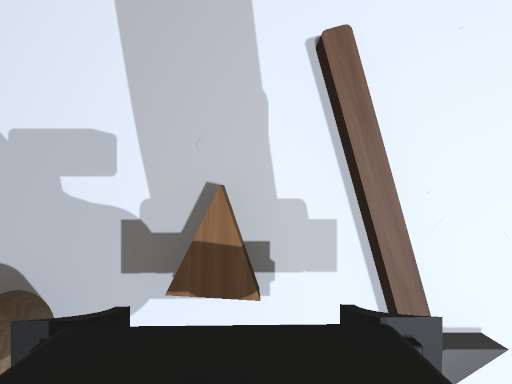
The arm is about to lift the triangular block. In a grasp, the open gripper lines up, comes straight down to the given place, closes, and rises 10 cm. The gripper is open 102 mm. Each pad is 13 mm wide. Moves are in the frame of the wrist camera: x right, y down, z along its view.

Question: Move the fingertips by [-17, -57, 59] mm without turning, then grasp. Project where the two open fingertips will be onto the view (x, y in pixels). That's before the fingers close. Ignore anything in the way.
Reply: [142, 198] and [291, 198]

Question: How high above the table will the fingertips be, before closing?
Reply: 11 mm

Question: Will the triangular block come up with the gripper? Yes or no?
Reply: Yes

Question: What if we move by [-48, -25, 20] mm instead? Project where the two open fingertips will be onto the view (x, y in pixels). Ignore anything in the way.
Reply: [58, 257] and [243, 256]

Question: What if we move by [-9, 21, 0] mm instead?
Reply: [111, 363] and [321, 360]

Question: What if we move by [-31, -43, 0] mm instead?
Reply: [65, 229] and [275, 228]

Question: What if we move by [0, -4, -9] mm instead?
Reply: [121, 319] and [345, 316]
